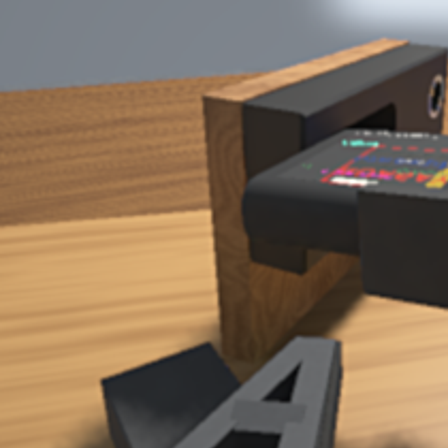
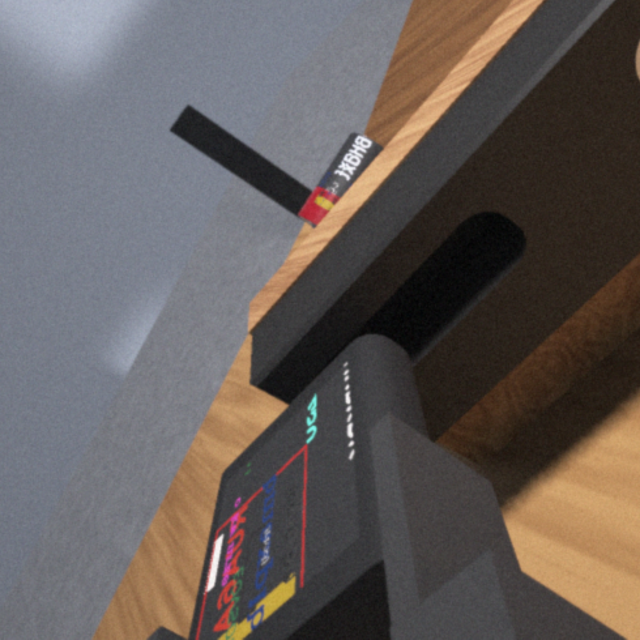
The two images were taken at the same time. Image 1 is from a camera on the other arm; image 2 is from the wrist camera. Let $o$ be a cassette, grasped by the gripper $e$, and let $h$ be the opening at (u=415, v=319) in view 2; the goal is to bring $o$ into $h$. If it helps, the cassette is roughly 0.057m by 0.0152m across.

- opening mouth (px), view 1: (361, 144)
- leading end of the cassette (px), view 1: (307, 178)
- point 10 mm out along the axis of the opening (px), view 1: (390, 149)
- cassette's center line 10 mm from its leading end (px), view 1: (341, 182)
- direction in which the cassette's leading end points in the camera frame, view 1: [-0.90, -0.09, 0.42]
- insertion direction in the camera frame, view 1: [-0.90, -0.19, 0.38]
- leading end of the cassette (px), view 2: (311, 425)
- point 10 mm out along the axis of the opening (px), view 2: (427, 352)
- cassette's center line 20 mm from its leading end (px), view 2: (310, 505)
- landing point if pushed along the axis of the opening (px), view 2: (311, 421)
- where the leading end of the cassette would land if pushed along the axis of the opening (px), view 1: (304, 178)

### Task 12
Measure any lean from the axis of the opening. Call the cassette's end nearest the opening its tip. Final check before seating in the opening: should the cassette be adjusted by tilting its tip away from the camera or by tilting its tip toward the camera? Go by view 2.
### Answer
It should be adjusted by tilting its tip 4° toward the camera.

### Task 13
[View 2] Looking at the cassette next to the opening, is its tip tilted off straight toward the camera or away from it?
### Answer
Its tip is tilted off away from the camera.

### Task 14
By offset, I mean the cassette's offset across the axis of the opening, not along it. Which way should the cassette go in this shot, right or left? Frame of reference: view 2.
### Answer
It should go right.

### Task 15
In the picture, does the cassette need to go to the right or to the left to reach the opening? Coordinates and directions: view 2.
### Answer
It needs to go to the right.

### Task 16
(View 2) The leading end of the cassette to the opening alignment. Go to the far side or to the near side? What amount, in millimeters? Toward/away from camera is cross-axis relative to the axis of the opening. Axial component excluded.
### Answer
22.0 mm to the near side

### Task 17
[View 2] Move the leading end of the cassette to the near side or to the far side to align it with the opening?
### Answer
near side

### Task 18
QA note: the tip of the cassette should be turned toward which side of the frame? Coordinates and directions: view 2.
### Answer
Left

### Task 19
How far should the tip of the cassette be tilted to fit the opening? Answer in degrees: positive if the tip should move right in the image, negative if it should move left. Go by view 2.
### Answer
-4°

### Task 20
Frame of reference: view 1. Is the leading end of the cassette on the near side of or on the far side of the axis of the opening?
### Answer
near side

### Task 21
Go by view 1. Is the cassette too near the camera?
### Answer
Yes

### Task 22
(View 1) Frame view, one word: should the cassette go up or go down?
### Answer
up
